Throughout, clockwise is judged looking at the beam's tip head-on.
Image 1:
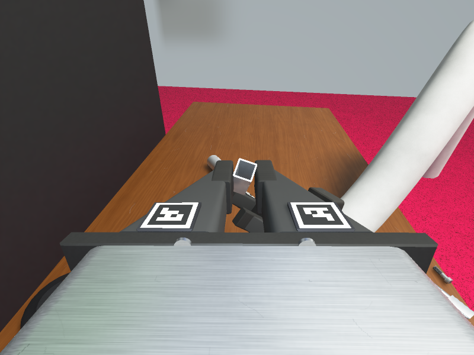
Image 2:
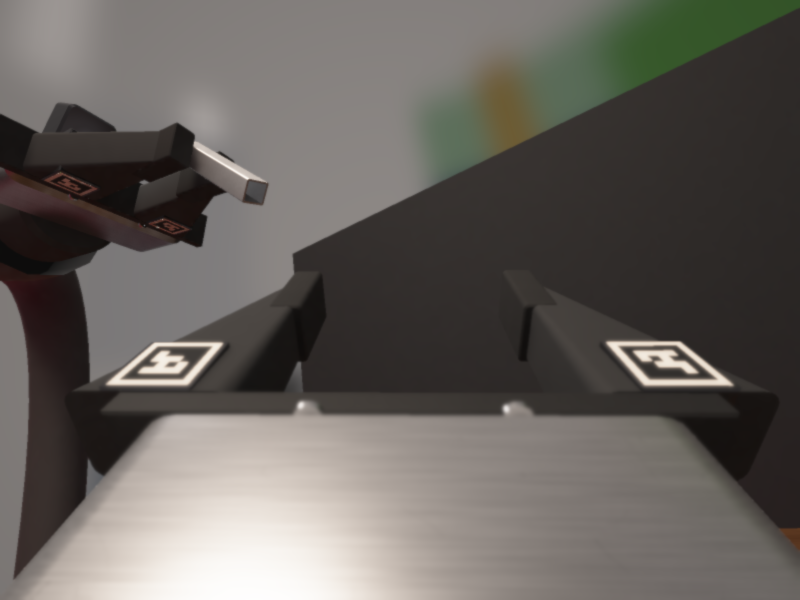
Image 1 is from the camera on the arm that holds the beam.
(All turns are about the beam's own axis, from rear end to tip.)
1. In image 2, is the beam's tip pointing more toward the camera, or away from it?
Toward

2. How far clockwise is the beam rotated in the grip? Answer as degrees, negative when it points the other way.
-19

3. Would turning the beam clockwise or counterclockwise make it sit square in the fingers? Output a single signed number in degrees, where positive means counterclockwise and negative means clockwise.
-19
